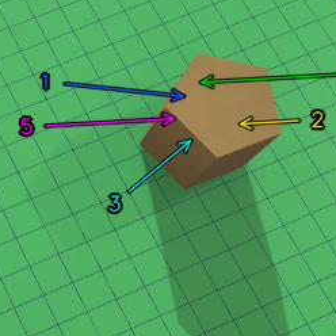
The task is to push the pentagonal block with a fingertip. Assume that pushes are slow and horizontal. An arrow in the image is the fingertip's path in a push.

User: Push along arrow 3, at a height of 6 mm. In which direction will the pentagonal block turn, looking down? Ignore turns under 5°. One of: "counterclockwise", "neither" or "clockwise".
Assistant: neither
